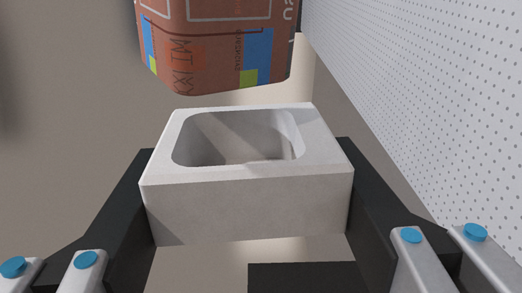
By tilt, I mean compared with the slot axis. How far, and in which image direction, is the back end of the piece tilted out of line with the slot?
5° to the right
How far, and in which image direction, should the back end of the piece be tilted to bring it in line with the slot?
5° to the left
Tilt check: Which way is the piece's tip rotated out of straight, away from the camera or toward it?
The tip is rotated 4° away from the camera.
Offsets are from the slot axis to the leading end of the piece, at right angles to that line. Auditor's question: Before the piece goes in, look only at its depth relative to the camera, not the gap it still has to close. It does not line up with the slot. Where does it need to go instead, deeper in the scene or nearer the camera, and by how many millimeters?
Nearer the camera, 1.3 mm
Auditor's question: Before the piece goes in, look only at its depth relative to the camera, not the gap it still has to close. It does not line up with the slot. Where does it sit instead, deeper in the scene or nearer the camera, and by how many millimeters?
Deeper in the scene, 1.3 mm
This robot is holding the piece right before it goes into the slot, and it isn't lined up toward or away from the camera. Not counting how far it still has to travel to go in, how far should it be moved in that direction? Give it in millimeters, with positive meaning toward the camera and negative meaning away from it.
+1.3 mm
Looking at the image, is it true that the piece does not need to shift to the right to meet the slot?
No
